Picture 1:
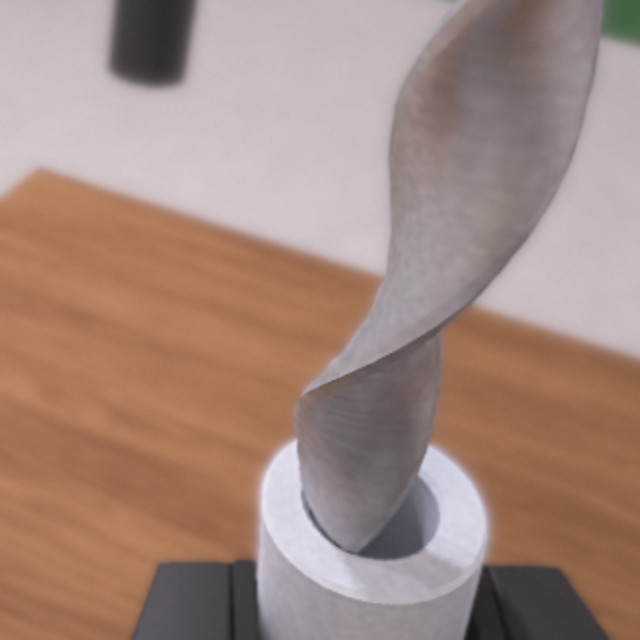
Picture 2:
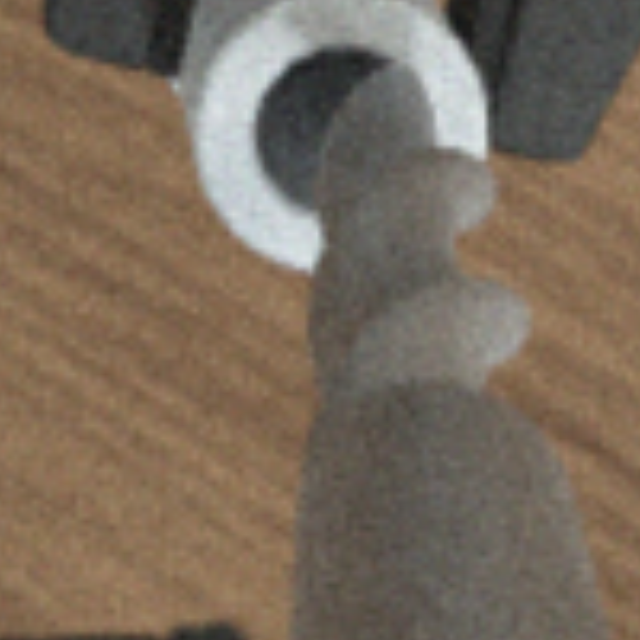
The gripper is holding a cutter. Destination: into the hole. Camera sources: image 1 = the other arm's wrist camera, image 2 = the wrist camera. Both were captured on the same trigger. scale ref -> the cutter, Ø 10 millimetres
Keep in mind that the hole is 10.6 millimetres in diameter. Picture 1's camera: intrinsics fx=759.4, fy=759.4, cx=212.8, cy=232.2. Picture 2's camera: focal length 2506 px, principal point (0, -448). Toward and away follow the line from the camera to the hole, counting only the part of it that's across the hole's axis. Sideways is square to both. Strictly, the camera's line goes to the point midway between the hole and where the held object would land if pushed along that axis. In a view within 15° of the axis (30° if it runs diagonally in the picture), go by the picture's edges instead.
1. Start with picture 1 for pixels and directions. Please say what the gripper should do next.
Swing the cutter's back end 11° to the left and 3° away from the viewer, pivoting on its leading end. Move the cutter 0.32 cm to the right and 0.13 cm away from the viewer. Then push it straight in.
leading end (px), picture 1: (332, 495)
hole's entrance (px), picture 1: (372, 499)
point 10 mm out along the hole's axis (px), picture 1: (386, 403)
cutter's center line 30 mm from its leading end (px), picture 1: (466, 167)
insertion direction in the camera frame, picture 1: [0.00, 0.87, 0.48]
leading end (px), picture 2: (400, 144)
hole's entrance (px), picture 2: (341, 134)
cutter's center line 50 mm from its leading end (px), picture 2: (426, 415)
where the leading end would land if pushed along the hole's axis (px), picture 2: (397, 138)
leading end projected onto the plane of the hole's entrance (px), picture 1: (331, 503)
